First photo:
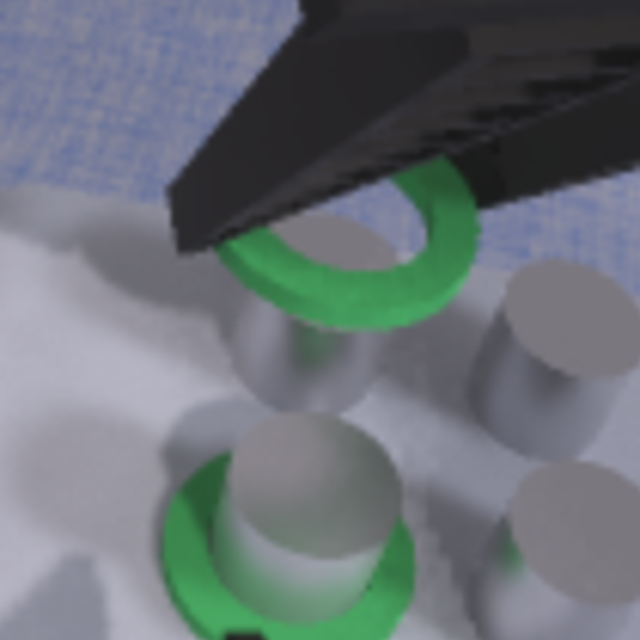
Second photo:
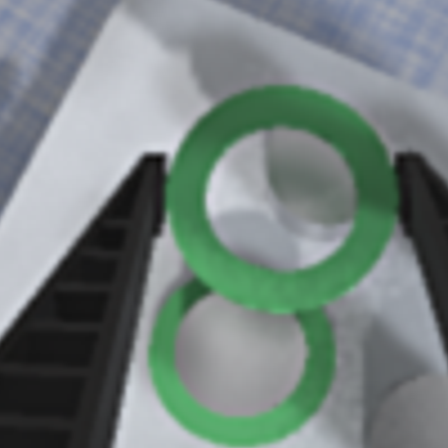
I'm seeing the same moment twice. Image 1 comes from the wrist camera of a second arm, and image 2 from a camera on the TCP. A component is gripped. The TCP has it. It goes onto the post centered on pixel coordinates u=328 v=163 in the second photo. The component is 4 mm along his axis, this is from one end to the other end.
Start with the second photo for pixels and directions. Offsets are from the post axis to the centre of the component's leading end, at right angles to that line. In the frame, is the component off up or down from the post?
down
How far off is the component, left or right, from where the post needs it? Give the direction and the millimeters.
9.6 mm left
